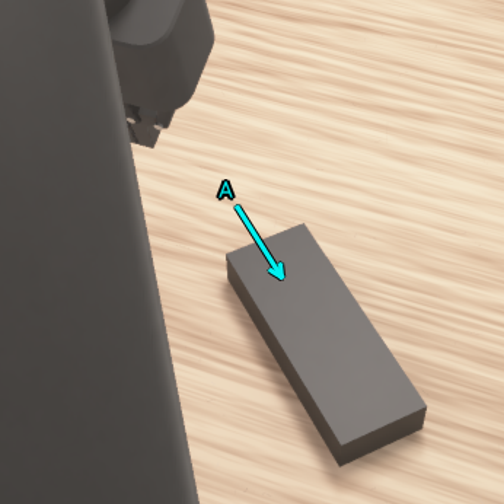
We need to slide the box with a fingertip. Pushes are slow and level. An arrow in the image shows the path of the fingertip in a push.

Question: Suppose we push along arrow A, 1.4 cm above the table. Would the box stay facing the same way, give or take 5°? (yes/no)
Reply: yes
